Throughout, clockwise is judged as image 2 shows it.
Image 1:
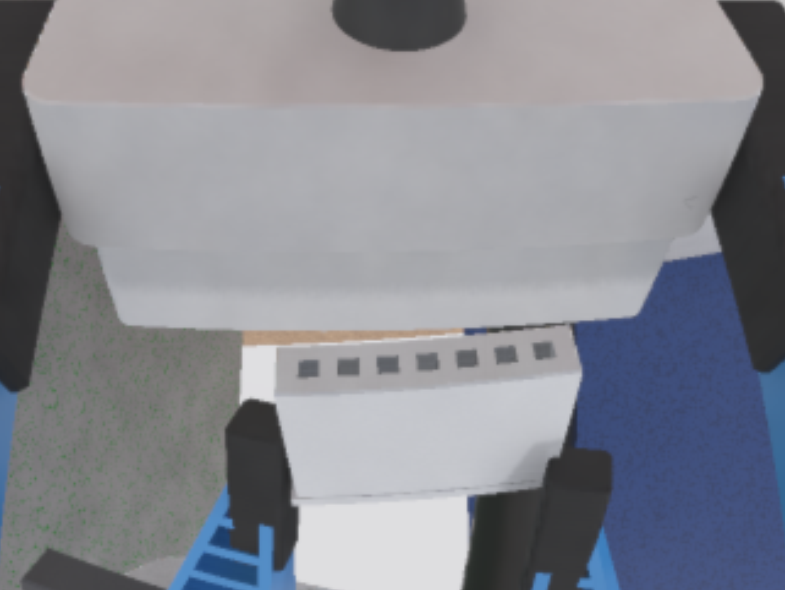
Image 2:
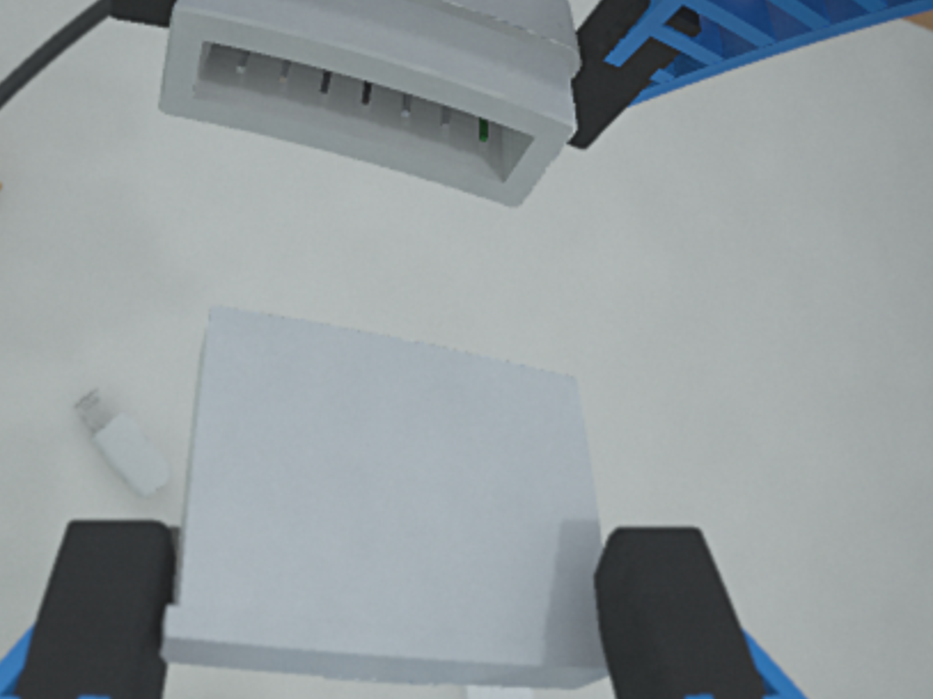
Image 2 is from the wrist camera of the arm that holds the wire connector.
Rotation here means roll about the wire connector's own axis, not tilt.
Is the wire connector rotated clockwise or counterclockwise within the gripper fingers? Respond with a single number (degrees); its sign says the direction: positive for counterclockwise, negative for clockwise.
-16

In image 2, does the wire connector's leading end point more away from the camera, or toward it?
away

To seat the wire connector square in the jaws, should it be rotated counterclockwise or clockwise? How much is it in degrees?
16° counterclockwise
